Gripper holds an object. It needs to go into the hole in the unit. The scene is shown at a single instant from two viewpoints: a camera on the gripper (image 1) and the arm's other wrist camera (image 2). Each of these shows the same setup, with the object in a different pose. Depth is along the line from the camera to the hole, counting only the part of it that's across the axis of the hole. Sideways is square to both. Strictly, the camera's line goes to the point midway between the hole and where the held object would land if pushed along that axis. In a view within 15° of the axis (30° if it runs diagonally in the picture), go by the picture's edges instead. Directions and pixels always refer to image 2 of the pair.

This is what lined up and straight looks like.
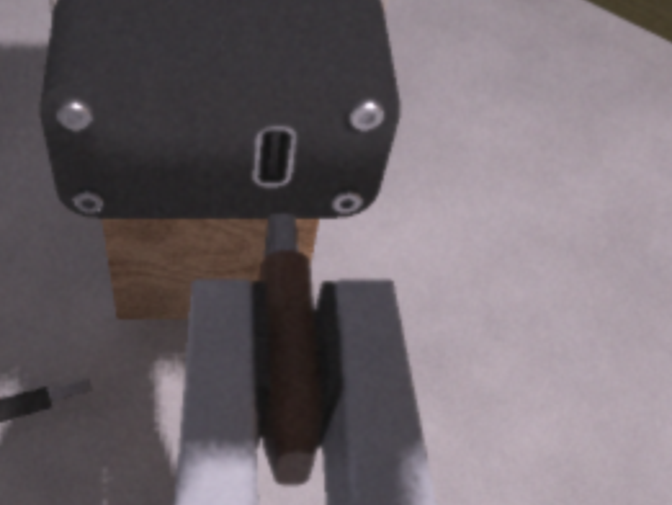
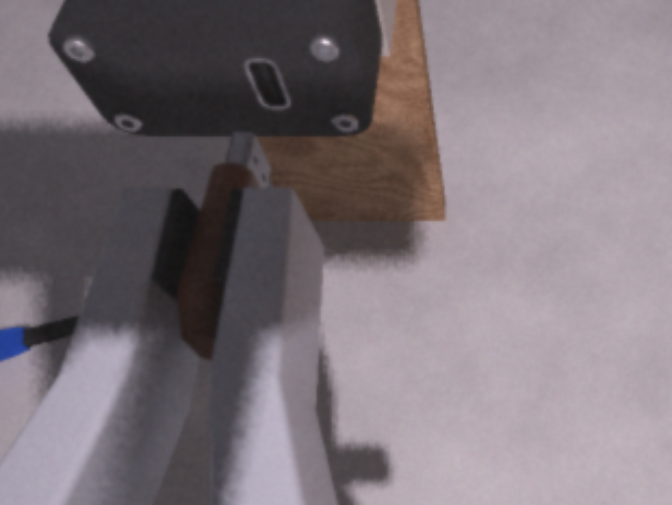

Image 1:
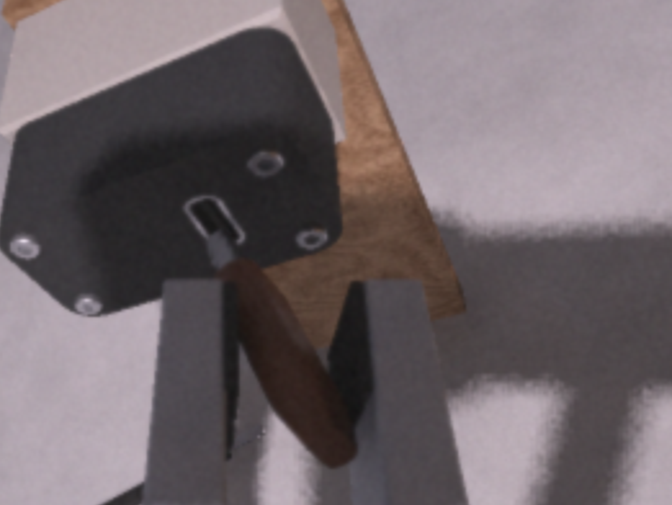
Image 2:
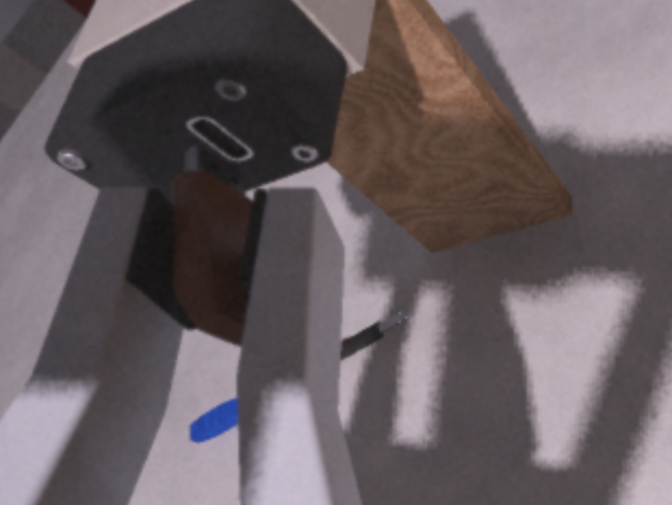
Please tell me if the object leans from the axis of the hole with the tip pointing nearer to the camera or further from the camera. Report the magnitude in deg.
18° further
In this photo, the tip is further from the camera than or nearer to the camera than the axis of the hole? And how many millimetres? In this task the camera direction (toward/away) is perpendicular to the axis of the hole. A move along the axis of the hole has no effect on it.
4.2 mm nearer
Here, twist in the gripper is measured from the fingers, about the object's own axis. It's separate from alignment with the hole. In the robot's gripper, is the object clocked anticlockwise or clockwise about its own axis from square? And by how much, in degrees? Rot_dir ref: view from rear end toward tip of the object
32° anticlockwise
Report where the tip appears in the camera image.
x=214, y=165
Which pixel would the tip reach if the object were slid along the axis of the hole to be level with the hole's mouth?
x=225, y=127

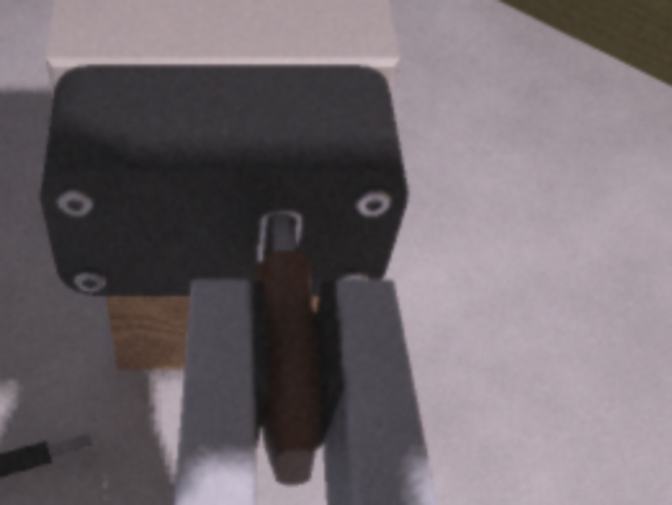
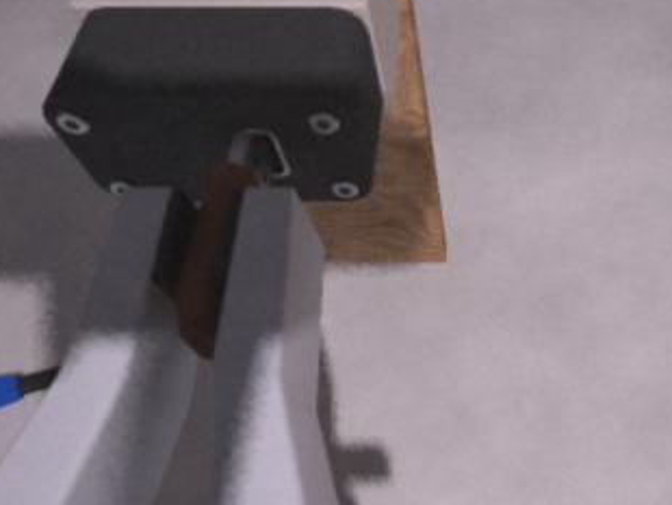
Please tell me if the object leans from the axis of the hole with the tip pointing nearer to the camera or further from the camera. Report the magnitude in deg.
0°
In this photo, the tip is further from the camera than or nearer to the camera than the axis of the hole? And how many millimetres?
3.6 mm nearer
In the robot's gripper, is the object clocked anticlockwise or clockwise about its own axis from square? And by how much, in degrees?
2° anticlockwise
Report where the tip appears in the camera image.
x=253, y=152
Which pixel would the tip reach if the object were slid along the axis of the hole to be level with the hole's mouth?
x=256, y=138

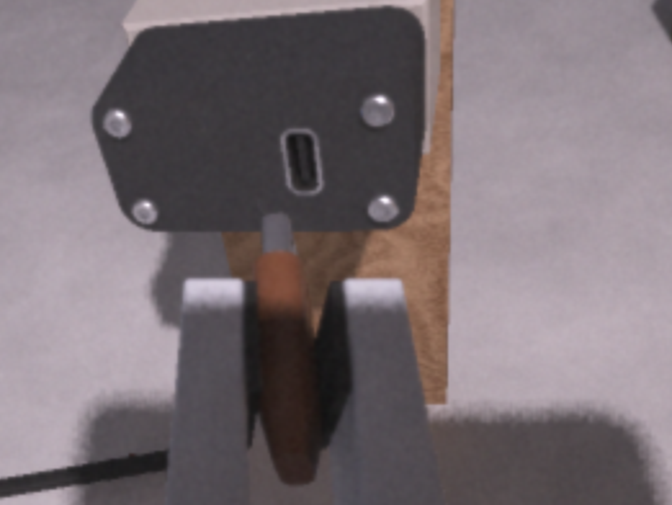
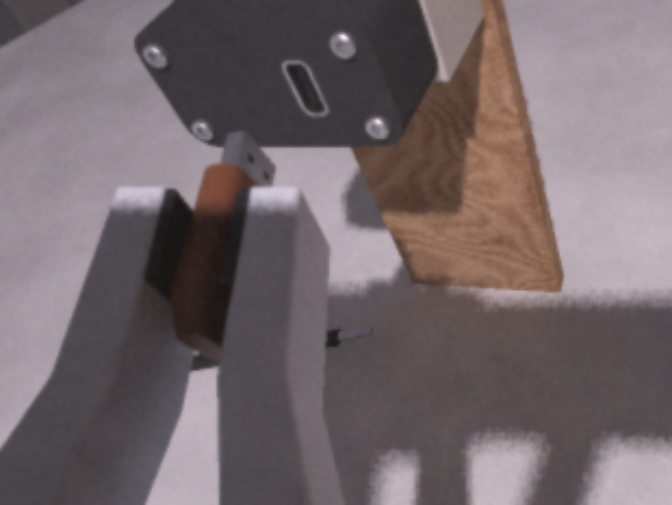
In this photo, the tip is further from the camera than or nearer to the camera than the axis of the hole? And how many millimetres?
1.3 mm nearer
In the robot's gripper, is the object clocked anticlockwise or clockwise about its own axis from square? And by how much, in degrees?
14° anticlockwise
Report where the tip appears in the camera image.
x=252, y=151
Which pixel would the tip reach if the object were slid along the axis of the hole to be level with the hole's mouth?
x=304, y=82
